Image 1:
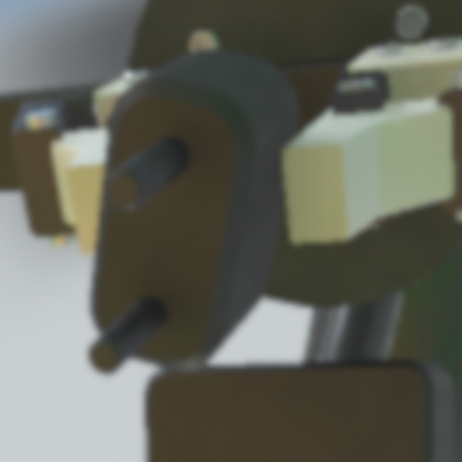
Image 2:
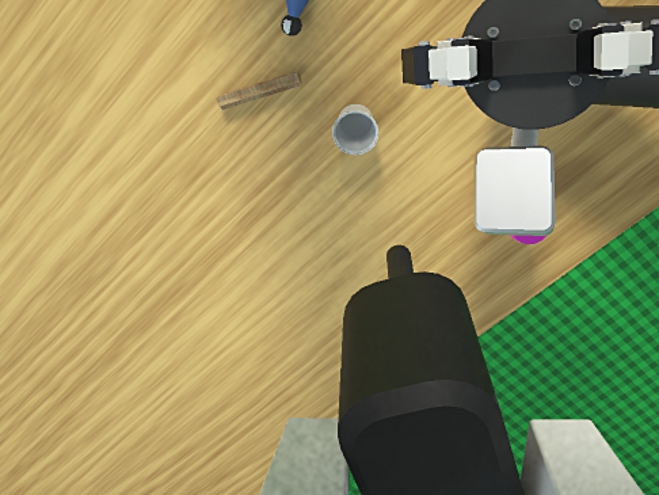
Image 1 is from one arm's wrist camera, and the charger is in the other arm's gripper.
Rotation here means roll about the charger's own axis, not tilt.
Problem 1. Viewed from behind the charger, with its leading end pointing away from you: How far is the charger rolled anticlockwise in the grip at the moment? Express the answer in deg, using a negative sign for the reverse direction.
+17

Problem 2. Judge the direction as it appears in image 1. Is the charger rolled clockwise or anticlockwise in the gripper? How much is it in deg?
17 deg clockwise
